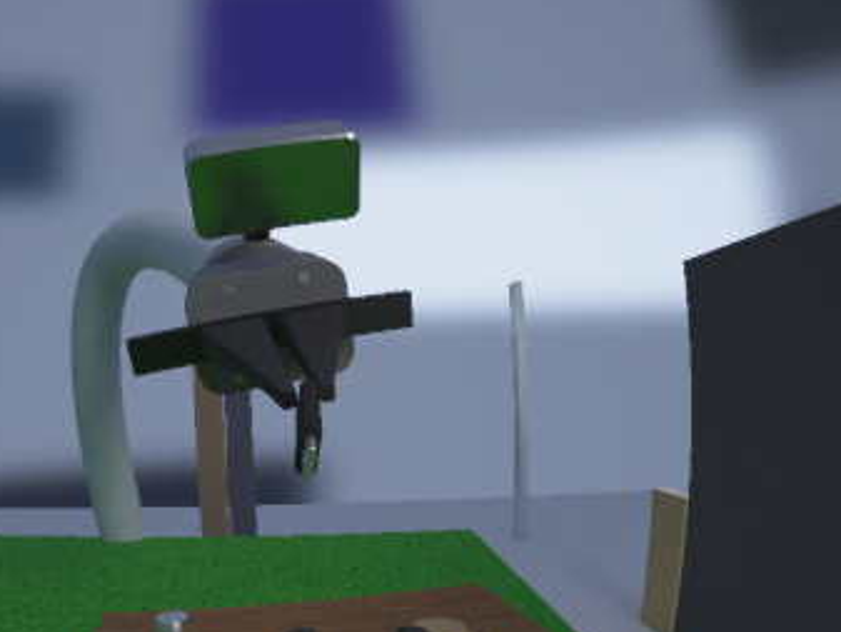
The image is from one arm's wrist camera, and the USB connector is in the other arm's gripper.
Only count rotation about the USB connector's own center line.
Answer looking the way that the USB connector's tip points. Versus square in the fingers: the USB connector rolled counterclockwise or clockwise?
counterclockwise

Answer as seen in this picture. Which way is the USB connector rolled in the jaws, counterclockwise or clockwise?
clockwise

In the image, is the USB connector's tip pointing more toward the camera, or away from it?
toward

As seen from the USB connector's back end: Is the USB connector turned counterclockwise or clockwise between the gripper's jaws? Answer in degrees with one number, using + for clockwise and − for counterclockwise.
-16
